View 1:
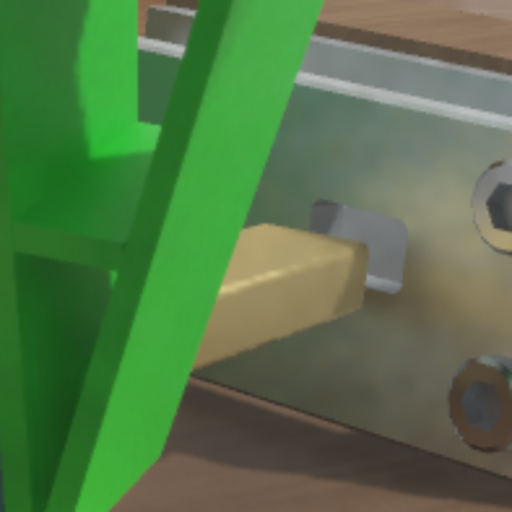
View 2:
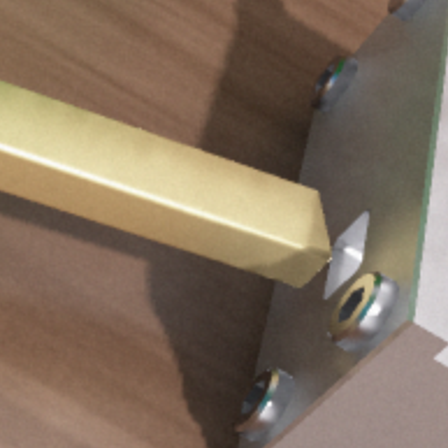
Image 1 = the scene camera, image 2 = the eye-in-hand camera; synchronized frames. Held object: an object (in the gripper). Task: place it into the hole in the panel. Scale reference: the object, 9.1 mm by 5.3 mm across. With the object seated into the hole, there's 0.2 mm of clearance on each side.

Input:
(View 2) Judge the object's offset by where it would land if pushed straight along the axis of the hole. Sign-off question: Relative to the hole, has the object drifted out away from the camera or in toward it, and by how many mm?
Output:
Out away from the camera, 2.3 mm

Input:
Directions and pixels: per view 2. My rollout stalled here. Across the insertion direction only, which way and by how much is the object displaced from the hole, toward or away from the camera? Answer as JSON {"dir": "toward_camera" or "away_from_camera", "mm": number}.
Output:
{"dir": "away_from_camera", "mm": 2.3}

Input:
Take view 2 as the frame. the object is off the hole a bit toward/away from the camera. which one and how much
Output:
away, 2.3 mm

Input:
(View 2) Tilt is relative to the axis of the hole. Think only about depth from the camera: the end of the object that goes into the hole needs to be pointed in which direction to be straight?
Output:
Toward the camera

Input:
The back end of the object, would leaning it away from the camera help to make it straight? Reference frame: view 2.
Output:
Yes

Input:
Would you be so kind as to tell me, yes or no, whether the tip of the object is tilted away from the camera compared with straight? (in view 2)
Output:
Yes

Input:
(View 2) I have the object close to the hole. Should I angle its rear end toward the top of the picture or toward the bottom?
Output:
Top
